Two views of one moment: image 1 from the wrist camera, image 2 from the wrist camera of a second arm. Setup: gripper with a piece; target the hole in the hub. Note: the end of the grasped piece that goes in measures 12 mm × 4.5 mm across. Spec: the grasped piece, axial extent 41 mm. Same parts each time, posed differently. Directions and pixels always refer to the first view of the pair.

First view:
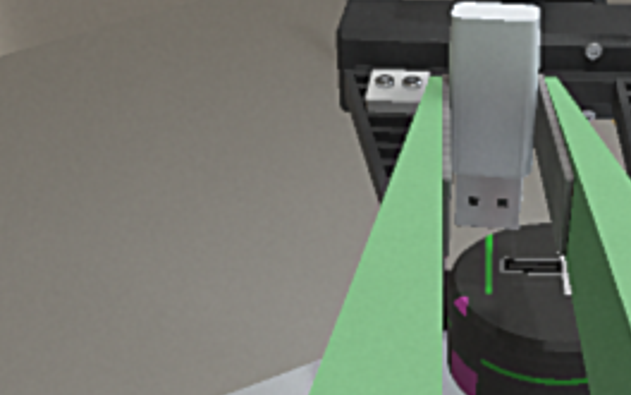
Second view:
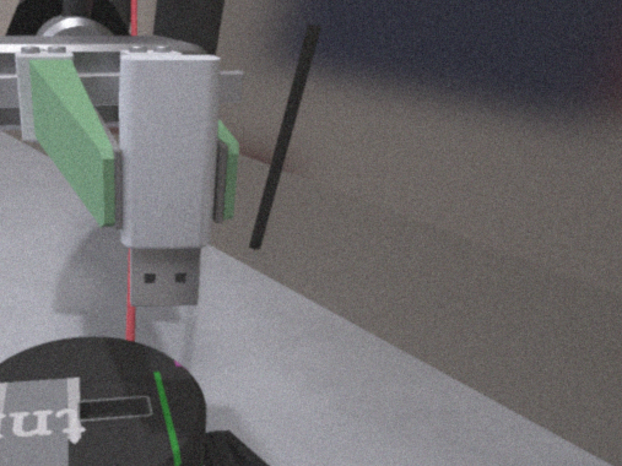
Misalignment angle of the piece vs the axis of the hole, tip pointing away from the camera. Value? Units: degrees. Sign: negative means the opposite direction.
0
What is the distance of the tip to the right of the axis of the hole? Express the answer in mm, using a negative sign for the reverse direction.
-9.4
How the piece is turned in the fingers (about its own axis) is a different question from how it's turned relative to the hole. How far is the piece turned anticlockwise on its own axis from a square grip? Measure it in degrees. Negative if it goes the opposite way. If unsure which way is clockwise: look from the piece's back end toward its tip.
-8
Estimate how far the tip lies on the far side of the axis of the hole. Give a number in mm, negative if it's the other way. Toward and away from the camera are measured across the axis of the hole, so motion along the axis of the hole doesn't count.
-9.7
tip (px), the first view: (487, 222)

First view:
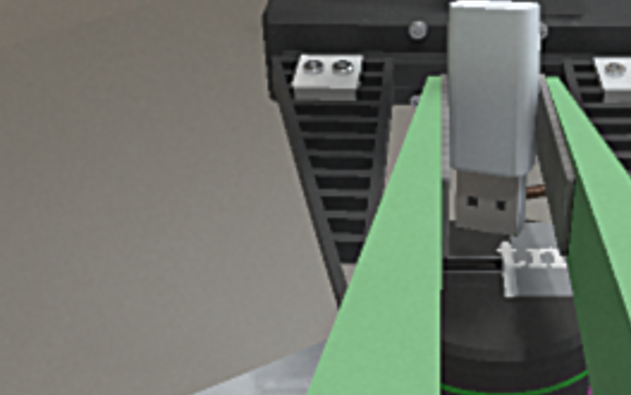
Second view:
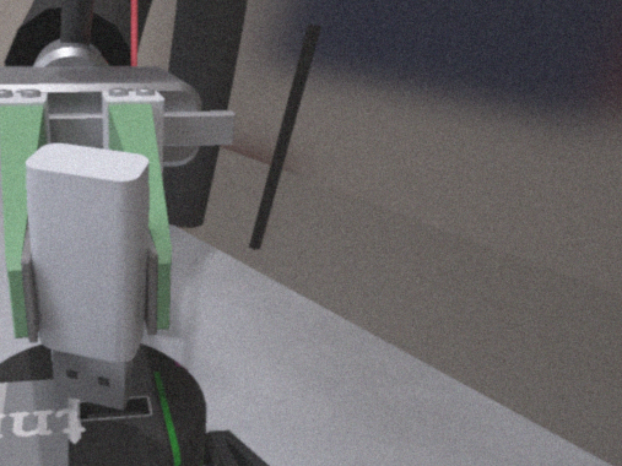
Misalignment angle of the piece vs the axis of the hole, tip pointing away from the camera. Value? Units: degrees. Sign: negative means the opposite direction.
-9
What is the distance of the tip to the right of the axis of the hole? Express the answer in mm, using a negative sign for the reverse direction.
3.4
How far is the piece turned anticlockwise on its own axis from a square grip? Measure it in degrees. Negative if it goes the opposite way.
-22
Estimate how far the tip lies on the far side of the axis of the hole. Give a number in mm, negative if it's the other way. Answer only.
3.3
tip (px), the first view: (490, 228)

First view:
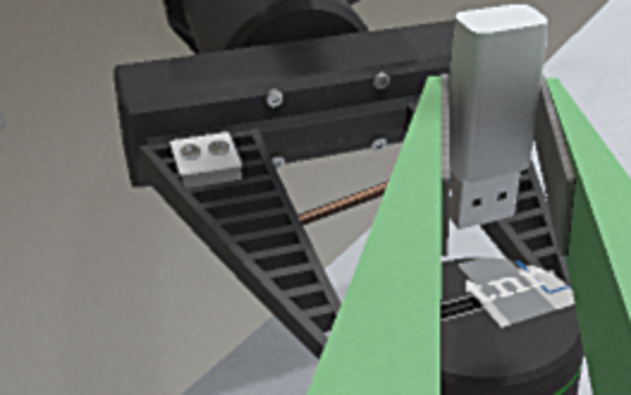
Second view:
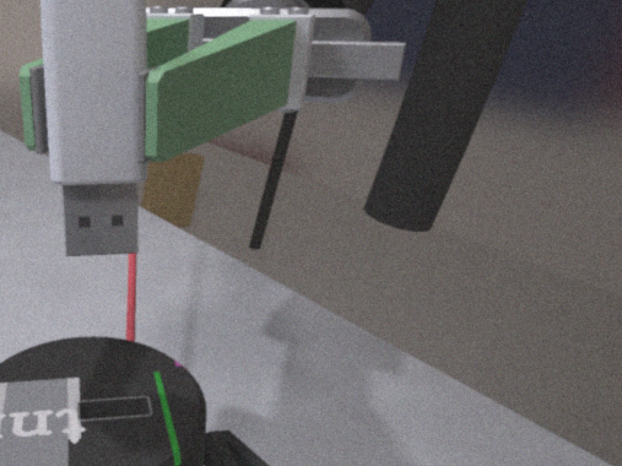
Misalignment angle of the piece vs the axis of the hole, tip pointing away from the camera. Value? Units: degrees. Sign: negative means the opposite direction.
6
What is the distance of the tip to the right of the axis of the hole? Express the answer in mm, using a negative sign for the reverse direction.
4.6
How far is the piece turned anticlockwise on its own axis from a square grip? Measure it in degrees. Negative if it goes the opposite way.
26
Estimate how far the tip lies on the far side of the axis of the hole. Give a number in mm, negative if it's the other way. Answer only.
-6.2
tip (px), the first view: (481, 216)
